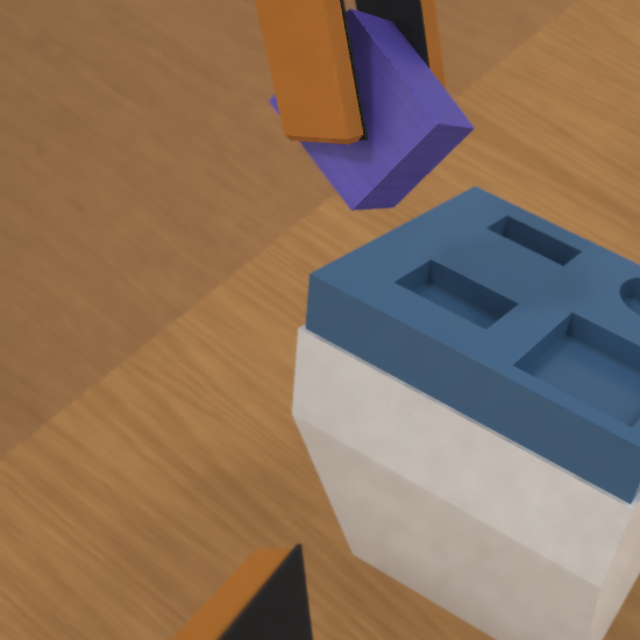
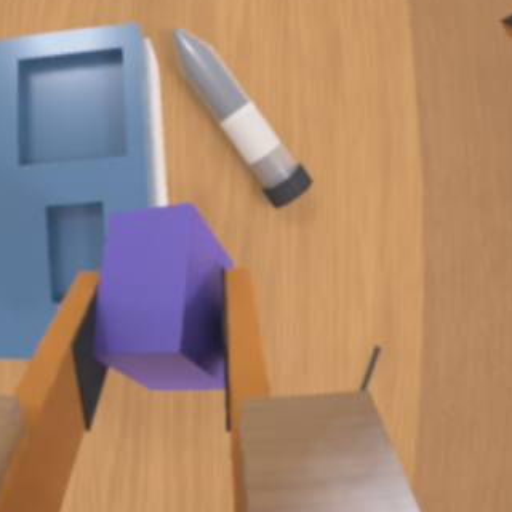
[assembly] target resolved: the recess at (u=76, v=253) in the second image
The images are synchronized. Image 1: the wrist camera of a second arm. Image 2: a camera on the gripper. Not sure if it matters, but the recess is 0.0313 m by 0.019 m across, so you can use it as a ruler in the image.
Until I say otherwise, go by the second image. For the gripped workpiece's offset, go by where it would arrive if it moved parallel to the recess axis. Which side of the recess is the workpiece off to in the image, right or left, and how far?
Right, 39 mm

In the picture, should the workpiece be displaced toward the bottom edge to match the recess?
No

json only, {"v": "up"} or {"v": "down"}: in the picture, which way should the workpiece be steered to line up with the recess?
{"v": "up"}

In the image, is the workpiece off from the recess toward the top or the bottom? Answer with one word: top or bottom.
bottom

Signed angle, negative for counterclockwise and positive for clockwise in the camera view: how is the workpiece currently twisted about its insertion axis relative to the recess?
2.8°

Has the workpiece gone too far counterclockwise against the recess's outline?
No

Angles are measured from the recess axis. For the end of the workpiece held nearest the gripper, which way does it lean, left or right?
left

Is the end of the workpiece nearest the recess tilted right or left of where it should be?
right

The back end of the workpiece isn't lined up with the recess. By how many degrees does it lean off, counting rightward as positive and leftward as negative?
-17.9°

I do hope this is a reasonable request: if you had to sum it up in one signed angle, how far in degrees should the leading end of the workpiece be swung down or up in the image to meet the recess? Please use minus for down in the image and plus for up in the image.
+26.3°

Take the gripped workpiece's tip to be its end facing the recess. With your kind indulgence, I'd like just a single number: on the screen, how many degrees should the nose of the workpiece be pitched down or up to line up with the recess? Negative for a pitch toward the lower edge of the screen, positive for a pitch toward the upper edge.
+26.3°

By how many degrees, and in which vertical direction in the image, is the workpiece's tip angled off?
26.3° down
